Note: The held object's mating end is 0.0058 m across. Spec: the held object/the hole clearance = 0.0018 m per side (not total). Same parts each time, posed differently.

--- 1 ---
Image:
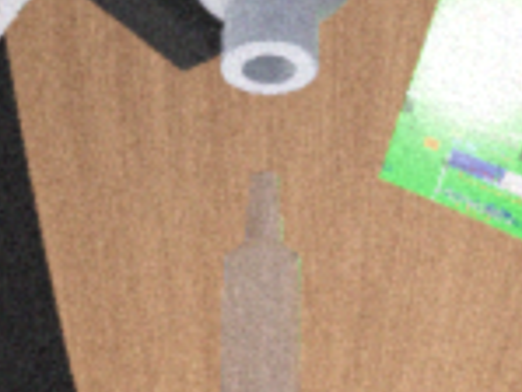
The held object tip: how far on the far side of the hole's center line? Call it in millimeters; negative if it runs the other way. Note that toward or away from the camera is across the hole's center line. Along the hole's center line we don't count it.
0.0

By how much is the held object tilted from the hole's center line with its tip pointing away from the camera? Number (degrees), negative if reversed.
0
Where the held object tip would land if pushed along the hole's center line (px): [269, 70]

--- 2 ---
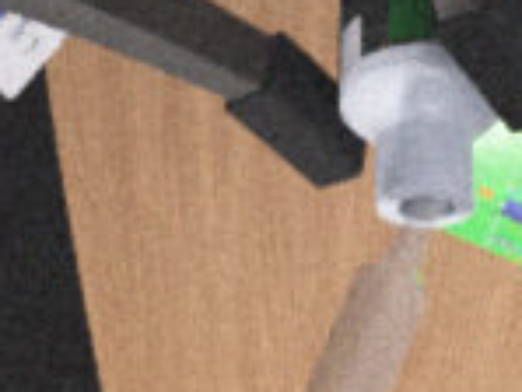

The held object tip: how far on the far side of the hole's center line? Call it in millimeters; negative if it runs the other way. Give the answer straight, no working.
-1.8

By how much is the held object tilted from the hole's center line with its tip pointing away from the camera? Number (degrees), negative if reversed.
5
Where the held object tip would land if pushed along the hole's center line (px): [424, 204]

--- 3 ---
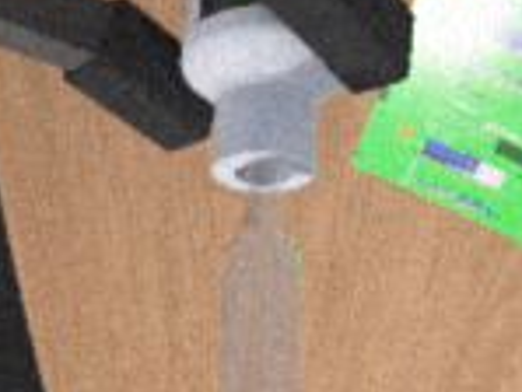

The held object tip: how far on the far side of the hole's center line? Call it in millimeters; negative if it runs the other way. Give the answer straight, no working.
-4.6

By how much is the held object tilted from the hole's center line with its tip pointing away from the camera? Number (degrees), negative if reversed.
0
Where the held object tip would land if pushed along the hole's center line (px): [263, 162]
